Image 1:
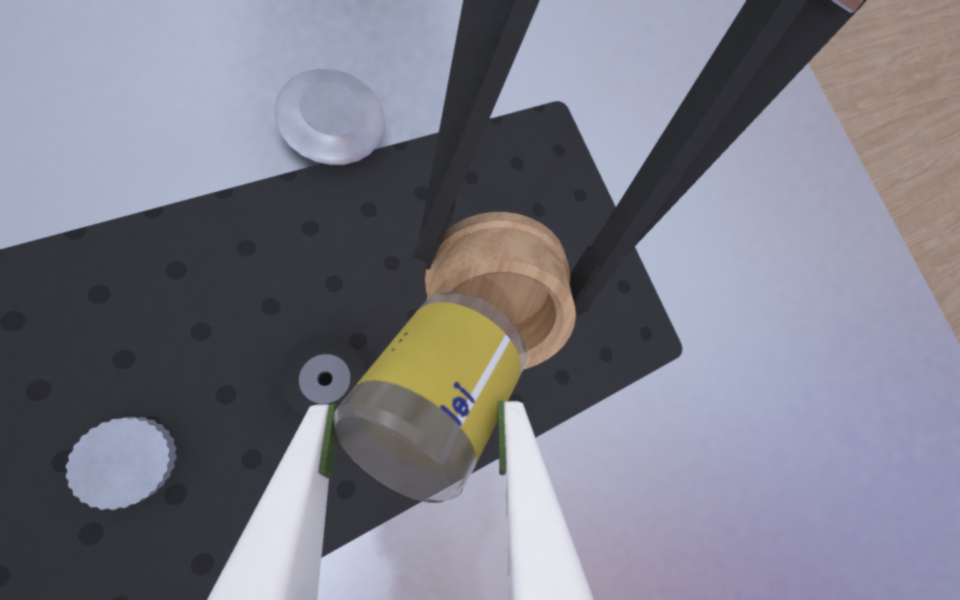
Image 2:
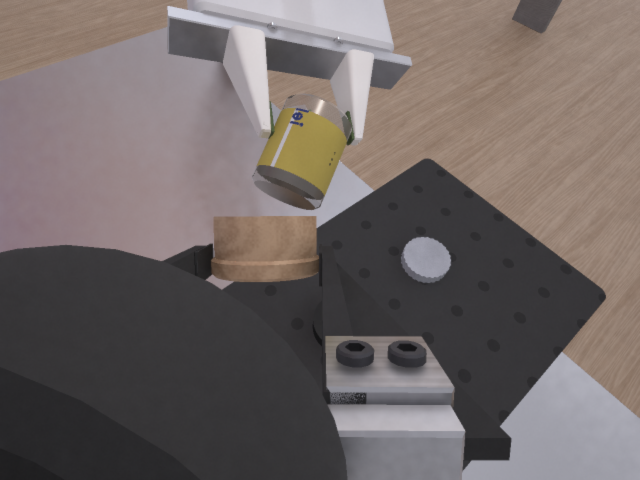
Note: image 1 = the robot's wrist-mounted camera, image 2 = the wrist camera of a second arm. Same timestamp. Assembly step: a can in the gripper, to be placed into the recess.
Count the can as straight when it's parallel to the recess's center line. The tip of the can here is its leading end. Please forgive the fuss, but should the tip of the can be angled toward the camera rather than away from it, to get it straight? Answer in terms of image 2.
No

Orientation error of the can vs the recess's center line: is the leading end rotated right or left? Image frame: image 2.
left

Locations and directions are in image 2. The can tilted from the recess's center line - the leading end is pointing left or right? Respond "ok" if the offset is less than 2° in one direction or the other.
left

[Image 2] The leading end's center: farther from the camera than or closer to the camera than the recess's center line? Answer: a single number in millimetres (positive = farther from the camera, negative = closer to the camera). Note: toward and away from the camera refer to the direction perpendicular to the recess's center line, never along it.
-1

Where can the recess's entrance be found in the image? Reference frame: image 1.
x=500, y=322

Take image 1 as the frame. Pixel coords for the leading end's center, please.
x=473, y=335

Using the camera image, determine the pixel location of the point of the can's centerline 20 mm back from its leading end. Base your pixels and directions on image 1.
x=441, y=385

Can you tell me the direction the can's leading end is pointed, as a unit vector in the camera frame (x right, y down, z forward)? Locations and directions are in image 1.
[0.42, -0.60, 0.68]

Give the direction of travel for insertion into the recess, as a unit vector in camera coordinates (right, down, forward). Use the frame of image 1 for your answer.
[-0.01, -0.64, 0.77]

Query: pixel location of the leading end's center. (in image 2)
x=284, y=196

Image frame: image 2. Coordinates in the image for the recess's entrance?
x=265, y=216

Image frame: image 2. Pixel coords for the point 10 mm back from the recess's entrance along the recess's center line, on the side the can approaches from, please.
x=265, y=194

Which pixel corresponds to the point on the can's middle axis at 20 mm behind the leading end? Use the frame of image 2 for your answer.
x=300, y=158

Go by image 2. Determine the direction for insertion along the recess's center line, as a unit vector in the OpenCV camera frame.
[0.01, 1.00, 0.07]

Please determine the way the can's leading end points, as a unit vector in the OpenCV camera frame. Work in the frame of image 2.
[-0.37, 0.92, -0.14]

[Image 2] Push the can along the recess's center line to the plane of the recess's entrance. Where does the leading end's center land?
x=285, y=216

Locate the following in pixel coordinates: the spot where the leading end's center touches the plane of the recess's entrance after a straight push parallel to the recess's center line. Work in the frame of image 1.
x=473, y=314

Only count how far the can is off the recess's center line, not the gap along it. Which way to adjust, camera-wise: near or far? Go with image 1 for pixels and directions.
Far.

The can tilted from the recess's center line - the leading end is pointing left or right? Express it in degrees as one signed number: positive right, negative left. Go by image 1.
25.4

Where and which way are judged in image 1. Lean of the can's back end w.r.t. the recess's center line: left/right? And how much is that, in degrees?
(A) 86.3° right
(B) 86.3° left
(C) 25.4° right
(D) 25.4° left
D
